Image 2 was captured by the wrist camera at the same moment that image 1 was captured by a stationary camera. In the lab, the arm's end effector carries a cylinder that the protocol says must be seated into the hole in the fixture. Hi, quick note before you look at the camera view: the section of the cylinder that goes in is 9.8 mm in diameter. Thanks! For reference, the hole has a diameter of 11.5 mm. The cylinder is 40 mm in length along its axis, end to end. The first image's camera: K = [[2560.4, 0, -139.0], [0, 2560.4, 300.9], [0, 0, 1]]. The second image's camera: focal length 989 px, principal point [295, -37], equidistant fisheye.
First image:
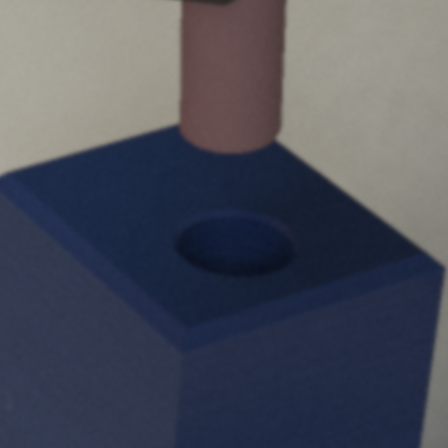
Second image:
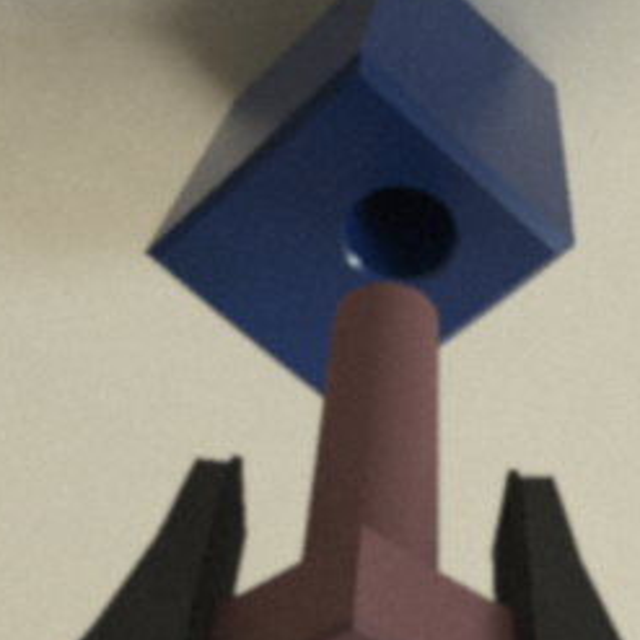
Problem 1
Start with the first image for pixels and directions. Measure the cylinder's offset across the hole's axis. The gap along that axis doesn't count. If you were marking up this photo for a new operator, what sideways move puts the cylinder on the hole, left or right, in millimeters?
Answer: Right, 1.5 mm

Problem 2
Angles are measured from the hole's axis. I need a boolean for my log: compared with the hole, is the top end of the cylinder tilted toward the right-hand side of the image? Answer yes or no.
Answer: no

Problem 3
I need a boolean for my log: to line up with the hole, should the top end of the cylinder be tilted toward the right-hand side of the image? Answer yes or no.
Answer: yes

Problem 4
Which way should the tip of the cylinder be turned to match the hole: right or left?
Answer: Left

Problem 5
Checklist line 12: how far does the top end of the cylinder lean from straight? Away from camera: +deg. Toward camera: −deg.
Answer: -4°
